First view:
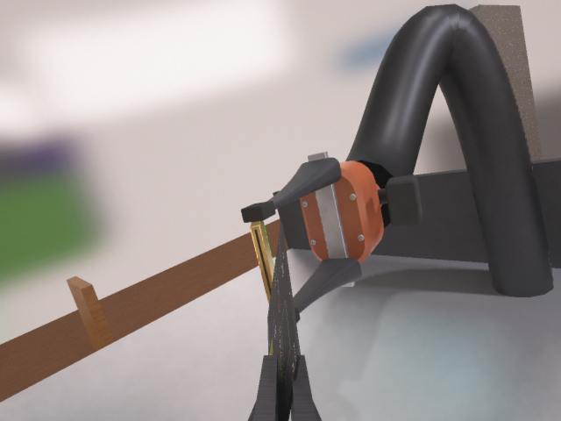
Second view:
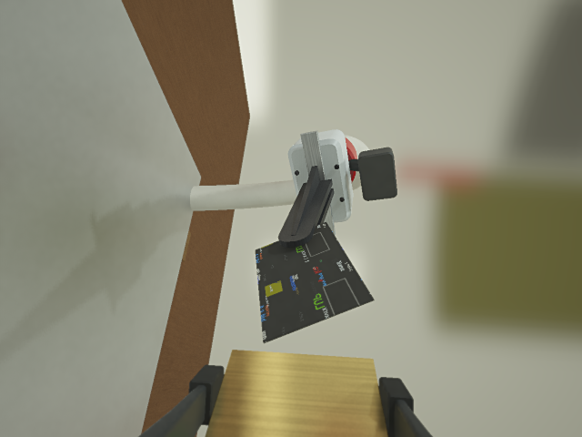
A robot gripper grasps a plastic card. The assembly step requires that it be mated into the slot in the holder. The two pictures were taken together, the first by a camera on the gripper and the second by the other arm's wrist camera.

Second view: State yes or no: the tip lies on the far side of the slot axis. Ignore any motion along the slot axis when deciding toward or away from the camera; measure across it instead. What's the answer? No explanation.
no
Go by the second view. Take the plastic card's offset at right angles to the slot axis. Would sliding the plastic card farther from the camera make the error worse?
No
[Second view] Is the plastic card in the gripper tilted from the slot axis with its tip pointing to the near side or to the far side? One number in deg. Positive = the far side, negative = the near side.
-1.4
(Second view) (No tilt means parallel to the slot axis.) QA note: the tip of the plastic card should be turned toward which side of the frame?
Left
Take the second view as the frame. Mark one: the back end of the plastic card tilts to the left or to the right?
left
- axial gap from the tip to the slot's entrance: 15.5 mm
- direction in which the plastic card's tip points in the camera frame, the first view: [-0.05, -0.36, 0.93]
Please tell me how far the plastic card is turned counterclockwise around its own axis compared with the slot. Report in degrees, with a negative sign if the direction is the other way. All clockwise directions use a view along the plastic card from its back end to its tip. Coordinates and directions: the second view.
-19.6
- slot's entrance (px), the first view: (267, 278)
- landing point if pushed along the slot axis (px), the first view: (274, 263)
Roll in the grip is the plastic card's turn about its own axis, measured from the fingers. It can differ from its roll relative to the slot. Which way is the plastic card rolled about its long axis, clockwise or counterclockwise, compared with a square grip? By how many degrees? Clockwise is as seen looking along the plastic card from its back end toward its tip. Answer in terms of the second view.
7.9° clockwise
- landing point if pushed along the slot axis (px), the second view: (318, 349)
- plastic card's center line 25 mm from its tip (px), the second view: (307, 288)
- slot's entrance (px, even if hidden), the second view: (301, 357)
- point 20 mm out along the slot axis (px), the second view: (303, 322)
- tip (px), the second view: (318, 321)
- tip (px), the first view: (274, 272)
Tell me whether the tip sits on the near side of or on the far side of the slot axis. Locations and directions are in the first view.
near side
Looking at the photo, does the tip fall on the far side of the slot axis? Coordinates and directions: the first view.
no
